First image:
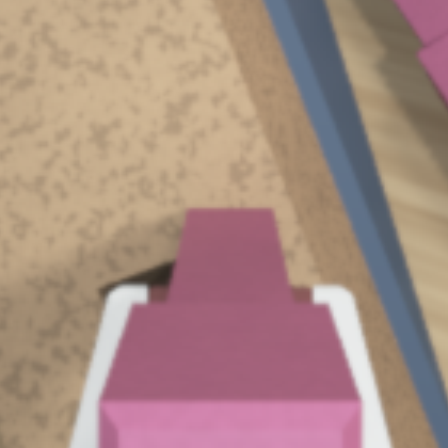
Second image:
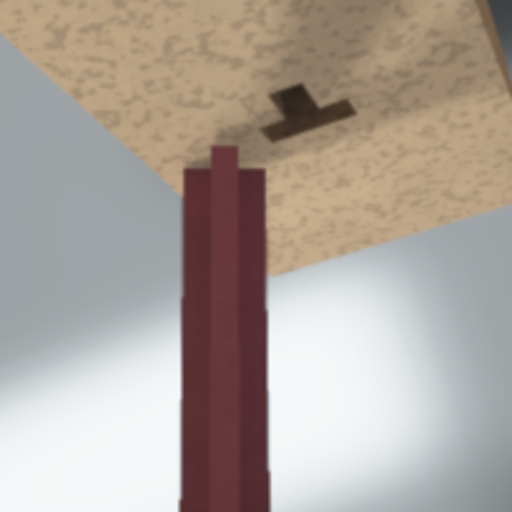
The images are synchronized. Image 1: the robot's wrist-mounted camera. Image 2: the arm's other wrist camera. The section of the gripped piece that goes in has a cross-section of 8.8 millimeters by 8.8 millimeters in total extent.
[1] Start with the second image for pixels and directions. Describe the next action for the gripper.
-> Swing the gripped piece's tail end 10° to the right and 2° toward the viewer, pivoting on its tip. Turn it 21° anticlockwise, as seen from its tail end. Shift the gripped piece 9 mm to the right and 6 mm toward the viewer. Then push it straight in.
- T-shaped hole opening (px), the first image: (156, 317)
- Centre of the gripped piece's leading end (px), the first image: (230, 252)
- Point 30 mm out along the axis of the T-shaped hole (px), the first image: (81, 407)
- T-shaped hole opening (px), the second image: (299, 109)
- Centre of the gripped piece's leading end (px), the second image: (224, 163)
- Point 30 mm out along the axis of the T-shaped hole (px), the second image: (362, 394)
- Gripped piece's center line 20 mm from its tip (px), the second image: (224, 347)
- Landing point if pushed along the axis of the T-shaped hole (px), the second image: (222, 153)
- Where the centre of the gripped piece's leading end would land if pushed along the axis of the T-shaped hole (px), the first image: (232, 250)
